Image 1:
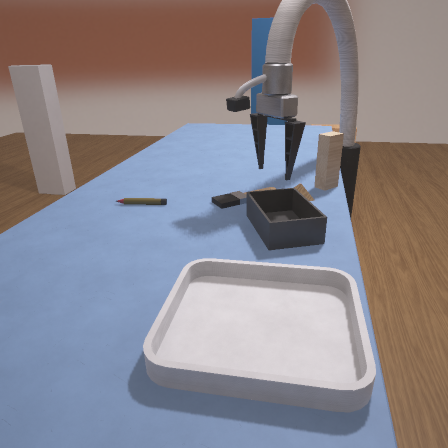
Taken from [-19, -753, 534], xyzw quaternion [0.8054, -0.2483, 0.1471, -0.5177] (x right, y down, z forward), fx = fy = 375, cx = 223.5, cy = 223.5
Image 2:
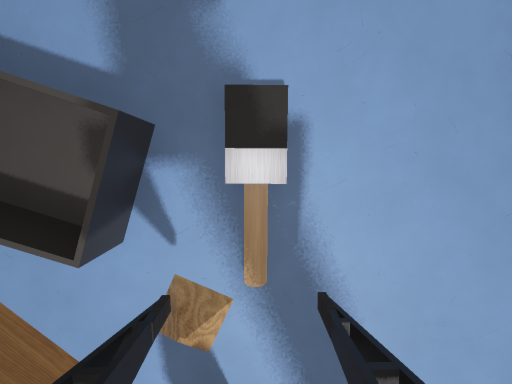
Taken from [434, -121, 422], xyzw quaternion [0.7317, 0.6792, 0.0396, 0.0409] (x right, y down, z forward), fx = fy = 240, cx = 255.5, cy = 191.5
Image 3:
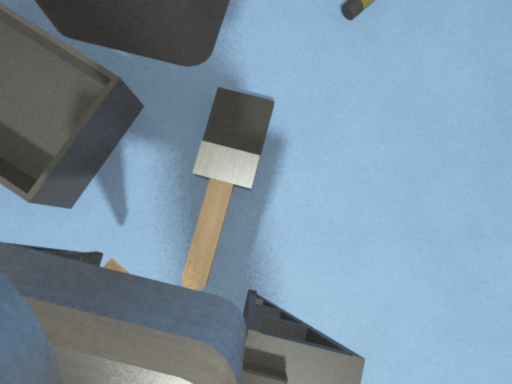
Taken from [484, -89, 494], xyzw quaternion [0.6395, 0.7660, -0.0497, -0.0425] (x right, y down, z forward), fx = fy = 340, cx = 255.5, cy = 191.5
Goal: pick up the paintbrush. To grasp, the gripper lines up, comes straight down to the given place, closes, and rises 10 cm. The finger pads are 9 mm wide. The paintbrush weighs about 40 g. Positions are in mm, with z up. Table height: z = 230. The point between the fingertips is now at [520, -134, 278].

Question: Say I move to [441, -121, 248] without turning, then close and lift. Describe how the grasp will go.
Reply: The fingers miss it, and close on air.

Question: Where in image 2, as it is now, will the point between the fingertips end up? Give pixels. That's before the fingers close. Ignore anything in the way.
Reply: [255, 174]

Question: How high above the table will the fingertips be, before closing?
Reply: 18 mm
